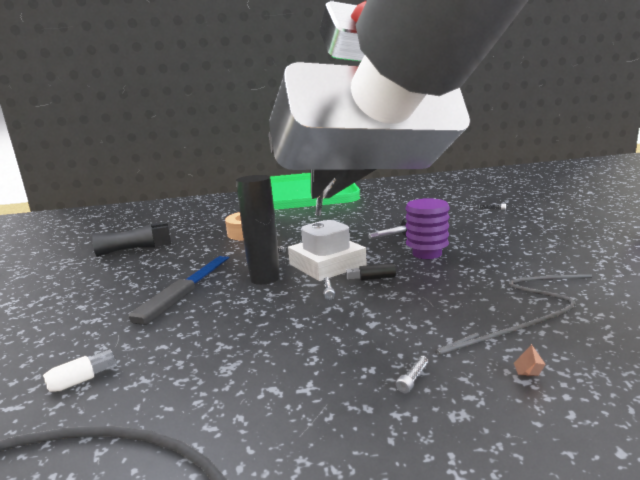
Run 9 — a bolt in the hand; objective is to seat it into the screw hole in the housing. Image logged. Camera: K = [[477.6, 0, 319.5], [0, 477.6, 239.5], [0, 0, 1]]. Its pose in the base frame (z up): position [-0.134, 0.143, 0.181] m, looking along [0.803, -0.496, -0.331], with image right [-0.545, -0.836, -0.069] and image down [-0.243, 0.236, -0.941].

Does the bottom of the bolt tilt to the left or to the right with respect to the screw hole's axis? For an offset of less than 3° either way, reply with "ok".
left

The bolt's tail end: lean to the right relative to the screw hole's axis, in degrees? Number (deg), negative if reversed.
11

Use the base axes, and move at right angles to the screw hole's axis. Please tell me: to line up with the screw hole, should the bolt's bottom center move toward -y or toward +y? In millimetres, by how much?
-y, 1 mm

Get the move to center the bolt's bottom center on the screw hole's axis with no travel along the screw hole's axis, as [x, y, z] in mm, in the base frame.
[2.8, -0.8, 0.0]

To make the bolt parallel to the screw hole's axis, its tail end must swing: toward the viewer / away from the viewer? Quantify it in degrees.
Can't tell exactly from this view: probably between 18° toward and 20° away. I'd look again from closer, or from another side.

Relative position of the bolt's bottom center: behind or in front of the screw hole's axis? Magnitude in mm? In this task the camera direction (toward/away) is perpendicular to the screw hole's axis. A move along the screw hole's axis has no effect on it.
Can't tell exactly from this view: probably between 12 mm in front and 2 mm behind. A closer look or another angle would help.

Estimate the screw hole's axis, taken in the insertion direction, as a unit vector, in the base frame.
[0.00, 0.00, -1.00]

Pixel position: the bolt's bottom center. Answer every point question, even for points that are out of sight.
(318, 215)

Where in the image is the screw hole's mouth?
(317, 224)

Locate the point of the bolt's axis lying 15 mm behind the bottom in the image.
(319, 199)

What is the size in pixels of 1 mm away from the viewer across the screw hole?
0.3

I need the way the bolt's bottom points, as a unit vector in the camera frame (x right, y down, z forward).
[-0.12, 0.95, 0.28]

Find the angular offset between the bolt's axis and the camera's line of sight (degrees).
77°

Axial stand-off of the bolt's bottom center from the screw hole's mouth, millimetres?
11 mm

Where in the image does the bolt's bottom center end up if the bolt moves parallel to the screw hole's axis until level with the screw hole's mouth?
(318, 225)
